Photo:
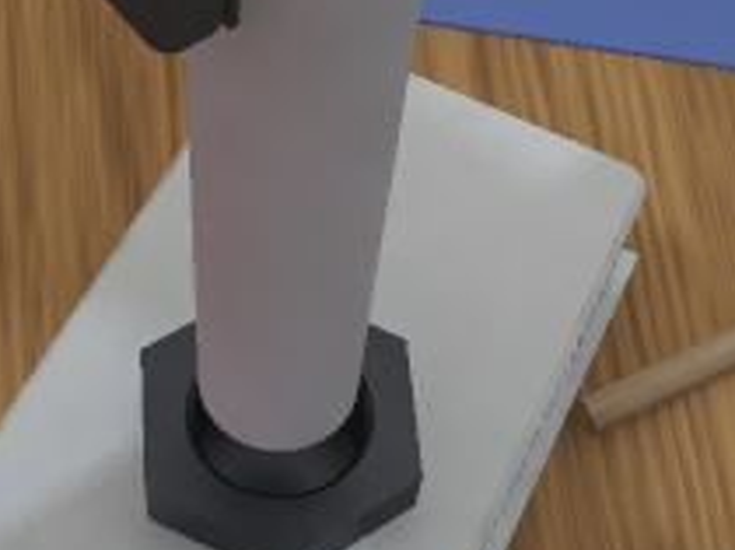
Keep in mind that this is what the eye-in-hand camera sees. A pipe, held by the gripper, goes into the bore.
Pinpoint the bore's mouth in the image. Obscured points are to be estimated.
[280, 412]
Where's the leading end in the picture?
[278, 379]
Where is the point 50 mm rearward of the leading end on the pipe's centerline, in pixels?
[293, 135]
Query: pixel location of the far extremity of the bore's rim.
[284, 337]
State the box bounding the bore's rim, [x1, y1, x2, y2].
[192, 337, 367, 491]
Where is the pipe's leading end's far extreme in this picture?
[282, 311]
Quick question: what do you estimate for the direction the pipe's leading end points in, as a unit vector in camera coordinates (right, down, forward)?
[-0.09, 0.42, 0.90]
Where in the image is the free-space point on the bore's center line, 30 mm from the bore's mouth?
[287, 293]
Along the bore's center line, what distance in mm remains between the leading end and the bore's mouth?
8.2 mm
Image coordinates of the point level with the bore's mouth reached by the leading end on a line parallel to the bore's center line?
[276, 408]
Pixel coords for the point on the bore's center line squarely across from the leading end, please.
[282, 383]
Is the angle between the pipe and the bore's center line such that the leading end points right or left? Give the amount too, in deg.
0 degrees
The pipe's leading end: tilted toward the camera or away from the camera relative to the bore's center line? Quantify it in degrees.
0 degrees
